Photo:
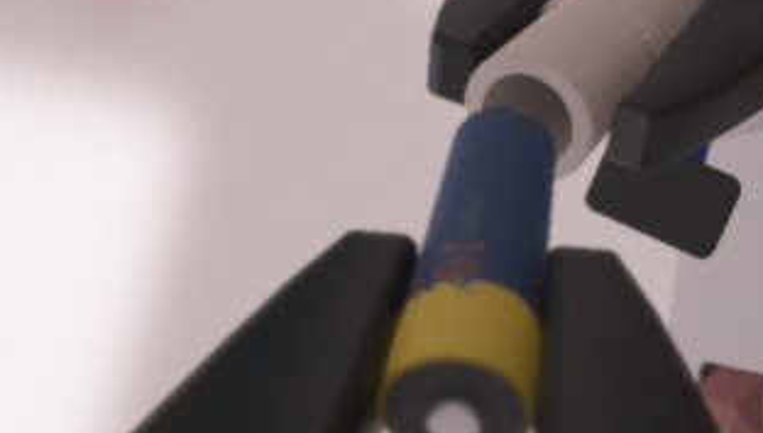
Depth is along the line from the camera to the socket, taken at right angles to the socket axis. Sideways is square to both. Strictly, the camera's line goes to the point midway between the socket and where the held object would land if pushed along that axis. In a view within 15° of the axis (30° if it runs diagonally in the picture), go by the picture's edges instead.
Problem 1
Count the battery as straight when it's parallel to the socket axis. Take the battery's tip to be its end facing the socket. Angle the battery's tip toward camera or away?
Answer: toward

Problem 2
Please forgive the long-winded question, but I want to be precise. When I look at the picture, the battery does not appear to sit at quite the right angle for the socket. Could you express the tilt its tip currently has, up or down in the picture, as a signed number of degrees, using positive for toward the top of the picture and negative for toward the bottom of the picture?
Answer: +16°

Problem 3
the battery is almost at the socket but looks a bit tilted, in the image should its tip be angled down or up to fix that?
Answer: its tip should be angled down.

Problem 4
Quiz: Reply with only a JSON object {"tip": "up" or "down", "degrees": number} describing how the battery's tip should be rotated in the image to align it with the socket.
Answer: {"tip": "down", "degrees": 16}

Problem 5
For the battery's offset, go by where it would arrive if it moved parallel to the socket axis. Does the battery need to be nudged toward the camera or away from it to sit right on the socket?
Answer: Away from it
